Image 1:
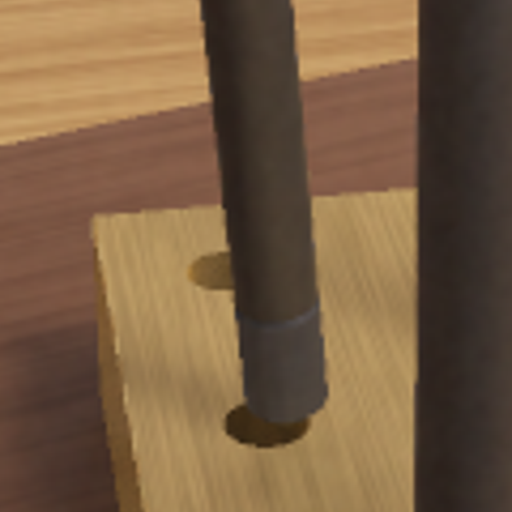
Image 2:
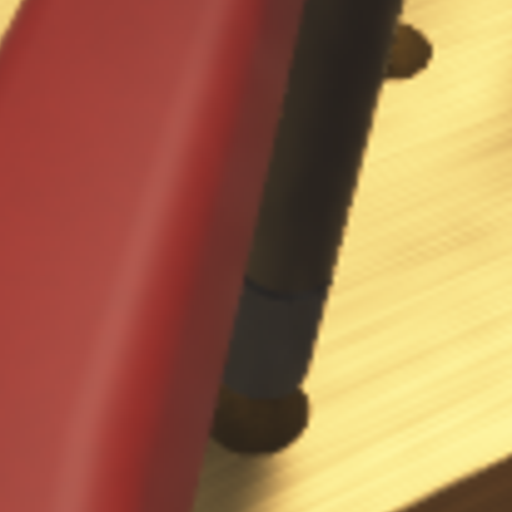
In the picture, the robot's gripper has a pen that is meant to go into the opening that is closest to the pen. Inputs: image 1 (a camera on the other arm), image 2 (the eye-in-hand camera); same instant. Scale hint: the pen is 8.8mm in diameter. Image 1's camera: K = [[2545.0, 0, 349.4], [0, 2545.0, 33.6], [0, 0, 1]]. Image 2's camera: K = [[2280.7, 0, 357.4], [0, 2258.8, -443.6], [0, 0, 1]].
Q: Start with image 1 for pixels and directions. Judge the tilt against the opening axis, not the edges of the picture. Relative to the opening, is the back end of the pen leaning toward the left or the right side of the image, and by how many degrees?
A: Toward the left side, 4 degrees
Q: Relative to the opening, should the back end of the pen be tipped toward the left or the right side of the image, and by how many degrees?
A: Toward the right side, 4 degrees
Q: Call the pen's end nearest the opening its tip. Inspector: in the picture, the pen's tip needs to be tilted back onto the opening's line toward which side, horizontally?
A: Left
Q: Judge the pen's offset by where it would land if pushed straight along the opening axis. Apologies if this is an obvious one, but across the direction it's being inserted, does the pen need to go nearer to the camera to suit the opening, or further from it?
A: further
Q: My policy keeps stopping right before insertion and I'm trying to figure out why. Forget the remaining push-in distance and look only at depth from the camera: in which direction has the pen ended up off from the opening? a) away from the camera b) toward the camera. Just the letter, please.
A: b
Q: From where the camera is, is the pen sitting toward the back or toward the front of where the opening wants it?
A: front
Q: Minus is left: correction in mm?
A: -2.2 mm
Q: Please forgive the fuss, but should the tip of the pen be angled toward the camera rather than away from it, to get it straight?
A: Yes
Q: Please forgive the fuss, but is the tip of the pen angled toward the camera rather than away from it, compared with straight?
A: No
